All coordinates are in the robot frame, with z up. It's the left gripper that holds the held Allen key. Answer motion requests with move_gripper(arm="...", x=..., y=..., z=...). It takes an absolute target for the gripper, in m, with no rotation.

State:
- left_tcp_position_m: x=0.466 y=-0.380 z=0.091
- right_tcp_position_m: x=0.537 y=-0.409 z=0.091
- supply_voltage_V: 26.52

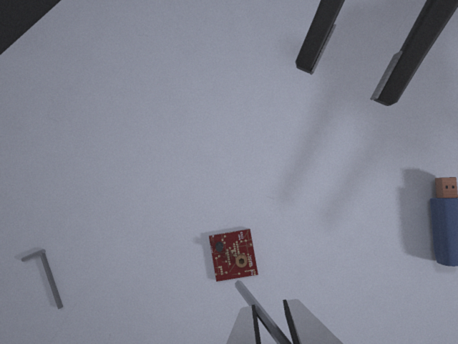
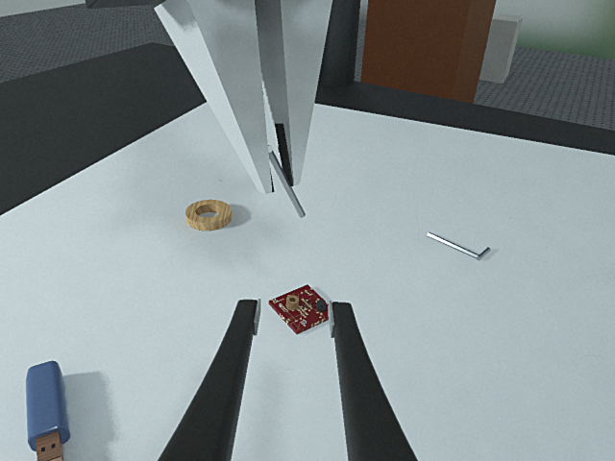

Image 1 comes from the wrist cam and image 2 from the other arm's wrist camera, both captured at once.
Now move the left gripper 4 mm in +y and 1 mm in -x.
move_gripper(arm="left", x=0.465, y=-0.376, z=0.091)
